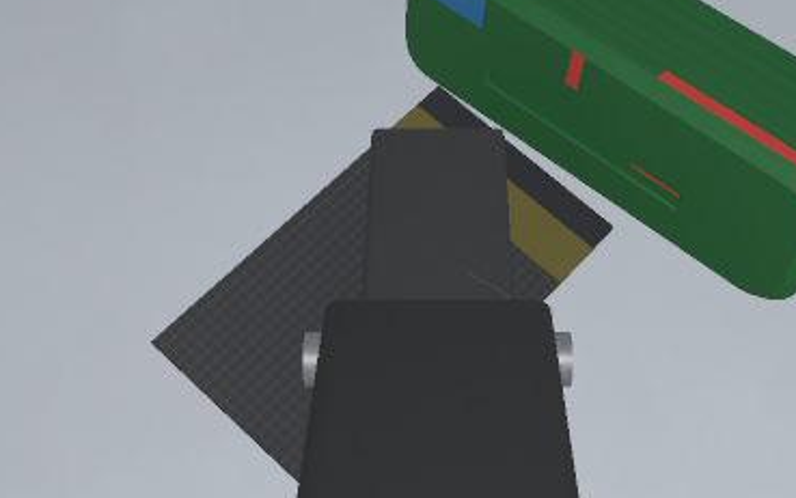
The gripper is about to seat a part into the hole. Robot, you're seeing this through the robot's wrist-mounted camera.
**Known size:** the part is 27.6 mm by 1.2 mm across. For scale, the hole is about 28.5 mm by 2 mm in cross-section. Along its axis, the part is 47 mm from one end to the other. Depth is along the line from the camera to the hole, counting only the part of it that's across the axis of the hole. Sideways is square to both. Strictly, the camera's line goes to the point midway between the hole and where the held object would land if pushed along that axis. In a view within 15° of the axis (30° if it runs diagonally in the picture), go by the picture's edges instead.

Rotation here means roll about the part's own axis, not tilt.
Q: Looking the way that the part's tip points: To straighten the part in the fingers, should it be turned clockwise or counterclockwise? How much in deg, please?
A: Counterclockwise, 14.3°
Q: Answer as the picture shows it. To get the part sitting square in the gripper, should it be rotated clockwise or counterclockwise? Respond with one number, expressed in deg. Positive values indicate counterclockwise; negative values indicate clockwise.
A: +14.3
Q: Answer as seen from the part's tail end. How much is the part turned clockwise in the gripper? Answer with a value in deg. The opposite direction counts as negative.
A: +14.3
